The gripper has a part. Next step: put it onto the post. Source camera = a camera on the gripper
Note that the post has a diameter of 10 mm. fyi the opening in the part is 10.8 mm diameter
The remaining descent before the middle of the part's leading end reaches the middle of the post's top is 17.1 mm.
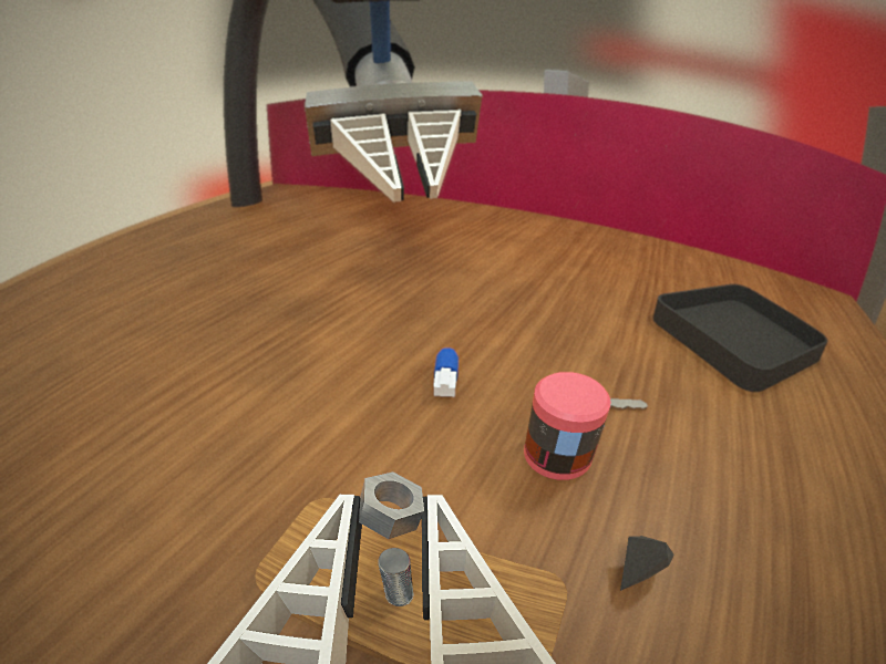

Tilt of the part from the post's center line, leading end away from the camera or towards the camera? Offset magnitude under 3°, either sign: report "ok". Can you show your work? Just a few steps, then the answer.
Leading end at (387, 514)
10 mm back along its center line: (395, 490)
If it were straight, that would be at (384, 493)
The difference has a component of 2.5 px away from the camera
At about 2.9 px/mm, that's 2.5 / 2.9 = 0.9 mm
Its top leans asin(0.9 / 10) = 5° that way, so its leading end points towards the camera
Answer: Towards
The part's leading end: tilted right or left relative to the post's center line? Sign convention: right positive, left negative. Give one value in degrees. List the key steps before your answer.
Leading end at (387, 514)
10 mm back along its center line: (395, 490)
If it were straight, that would be at (384, 493)
The difference has a component of 11.2 px right
At about 3.78 px/mm, that's 11.2 / 3.78 = 3.0 mm
Its top leans asin(3.0 / 10) = 17° that way, so its leading end points left
Answer: -17
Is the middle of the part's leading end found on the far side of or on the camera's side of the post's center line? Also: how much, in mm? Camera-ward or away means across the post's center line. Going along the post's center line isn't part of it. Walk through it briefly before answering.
Leading end at (387, 514), post at (393, 560)
Gap along the axis ≈ 17.1 mm
Pushed straight on, it lands at (391, 545)
Its miss has a component of 14.5 px away from the camera
Scale that way ≈ 2.72 px/mm
Offset = 14.5 / 2.72 = 5.3 mm
Answer: 5.3 mm to the far side
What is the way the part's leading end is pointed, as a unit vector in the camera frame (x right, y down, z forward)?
[-0.29, 0.89, 0.35]
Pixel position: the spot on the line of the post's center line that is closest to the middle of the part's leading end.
(389, 530)
